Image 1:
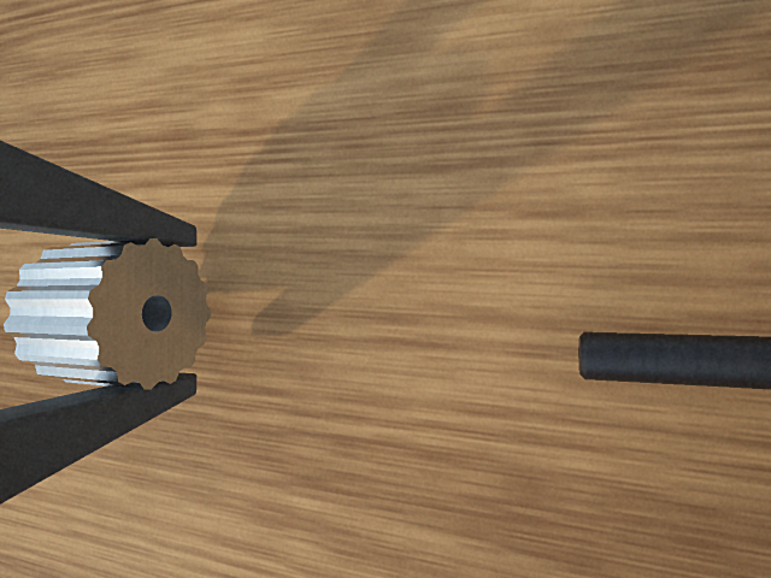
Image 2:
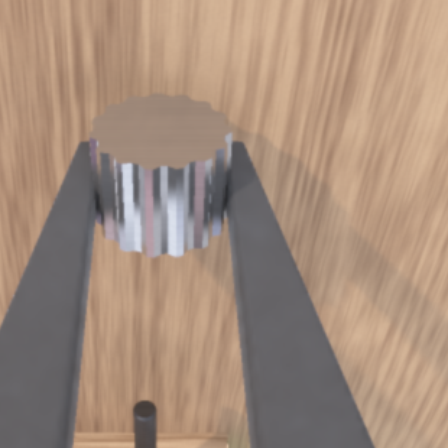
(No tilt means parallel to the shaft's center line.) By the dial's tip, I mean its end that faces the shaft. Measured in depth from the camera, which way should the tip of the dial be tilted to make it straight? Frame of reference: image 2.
Away from the camera
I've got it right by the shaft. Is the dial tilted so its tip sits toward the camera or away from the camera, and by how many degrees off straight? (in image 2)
Tip toward the camera, 4°
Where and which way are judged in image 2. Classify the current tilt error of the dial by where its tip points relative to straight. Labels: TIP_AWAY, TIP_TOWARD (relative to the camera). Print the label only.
TIP_TOWARD
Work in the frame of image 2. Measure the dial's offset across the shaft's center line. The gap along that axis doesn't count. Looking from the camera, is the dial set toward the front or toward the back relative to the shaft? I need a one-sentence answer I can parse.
It is set toward the back.
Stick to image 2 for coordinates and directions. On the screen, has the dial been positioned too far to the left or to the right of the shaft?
It has been positioned too far to the right.
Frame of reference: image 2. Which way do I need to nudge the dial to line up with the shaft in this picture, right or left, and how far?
Left, 4.4 mm
